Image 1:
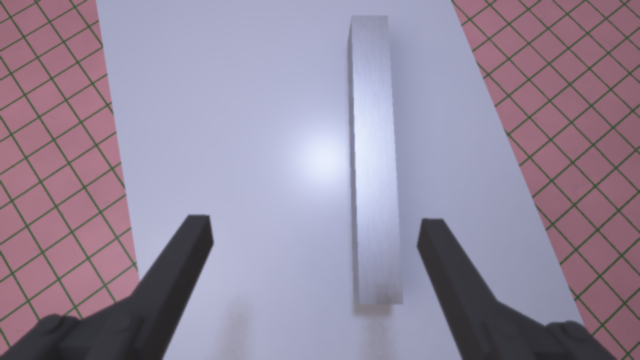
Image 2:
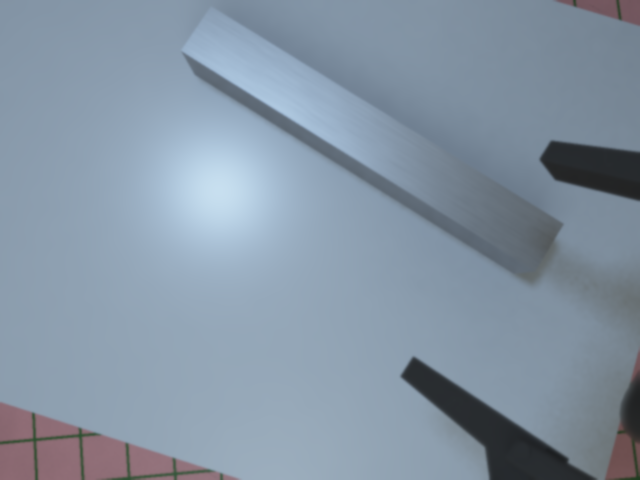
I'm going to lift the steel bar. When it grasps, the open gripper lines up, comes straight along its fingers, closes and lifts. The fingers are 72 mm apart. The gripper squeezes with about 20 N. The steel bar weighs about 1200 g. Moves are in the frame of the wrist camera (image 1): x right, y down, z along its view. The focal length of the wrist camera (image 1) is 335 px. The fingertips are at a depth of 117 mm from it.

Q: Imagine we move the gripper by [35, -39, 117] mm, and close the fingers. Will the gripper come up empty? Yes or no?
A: No

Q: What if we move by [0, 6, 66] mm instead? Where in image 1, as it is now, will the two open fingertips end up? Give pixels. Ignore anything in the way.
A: [251, 223] and [383, 225]

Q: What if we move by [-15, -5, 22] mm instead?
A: [192, 210] and [365, 213]

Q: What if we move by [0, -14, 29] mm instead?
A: [233, 188] and [399, 191]

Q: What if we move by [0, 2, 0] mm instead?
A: [212, 235] and [419, 239]

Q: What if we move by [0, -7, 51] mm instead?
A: [244, 200] and [388, 202]

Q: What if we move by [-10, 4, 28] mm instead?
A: [209, 228] and [376, 231]

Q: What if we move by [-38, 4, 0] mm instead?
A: [103, 241] and [311, 244]
